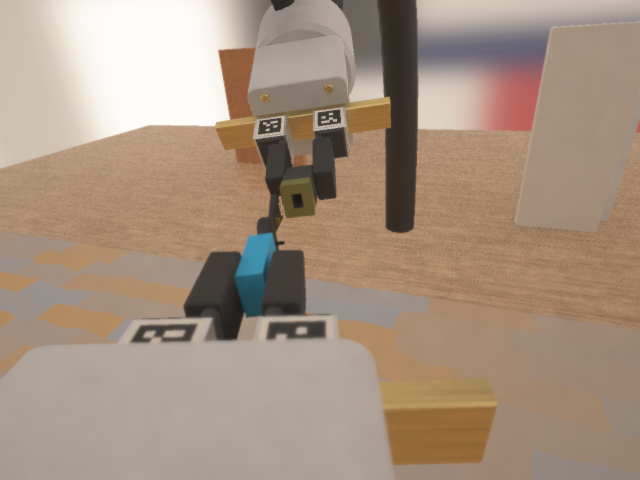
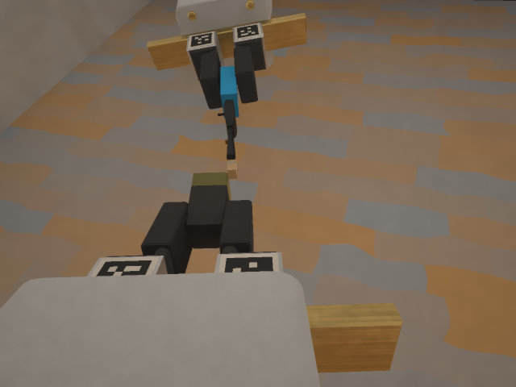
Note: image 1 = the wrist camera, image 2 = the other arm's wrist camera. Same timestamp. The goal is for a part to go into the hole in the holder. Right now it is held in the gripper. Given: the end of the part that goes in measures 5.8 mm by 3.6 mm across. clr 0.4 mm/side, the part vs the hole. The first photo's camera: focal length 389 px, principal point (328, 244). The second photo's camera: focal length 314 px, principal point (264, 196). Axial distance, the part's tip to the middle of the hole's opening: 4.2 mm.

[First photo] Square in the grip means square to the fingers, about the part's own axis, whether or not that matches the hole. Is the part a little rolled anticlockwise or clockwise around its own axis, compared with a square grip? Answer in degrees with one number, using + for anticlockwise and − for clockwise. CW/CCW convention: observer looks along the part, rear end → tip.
7
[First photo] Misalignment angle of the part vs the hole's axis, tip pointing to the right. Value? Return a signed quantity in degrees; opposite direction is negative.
-2
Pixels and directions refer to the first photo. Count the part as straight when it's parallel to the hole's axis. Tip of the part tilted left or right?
Left
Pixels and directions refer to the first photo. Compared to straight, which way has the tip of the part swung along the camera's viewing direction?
Away from the camera
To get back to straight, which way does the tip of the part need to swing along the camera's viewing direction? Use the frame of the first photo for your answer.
Toward the camera
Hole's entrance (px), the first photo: (297, 201)
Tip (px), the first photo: (277, 202)
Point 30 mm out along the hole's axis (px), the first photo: (289, 233)
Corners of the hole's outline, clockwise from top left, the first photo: (291, 194), (301, 193), (303, 207), (294, 208)
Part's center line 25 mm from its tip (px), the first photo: (271, 227)
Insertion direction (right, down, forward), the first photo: [0.04, -0.50, 0.86]
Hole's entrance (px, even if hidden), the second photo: (213, 186)
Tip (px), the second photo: (232, 174)
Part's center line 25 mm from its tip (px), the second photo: (231, 133)
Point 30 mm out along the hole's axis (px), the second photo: (218, 137)
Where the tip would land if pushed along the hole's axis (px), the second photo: (232, 182)
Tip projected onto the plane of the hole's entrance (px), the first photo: (279, 198)
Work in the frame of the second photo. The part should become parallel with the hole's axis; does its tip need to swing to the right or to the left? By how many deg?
4 deg left
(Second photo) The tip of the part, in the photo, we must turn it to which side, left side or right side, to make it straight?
left
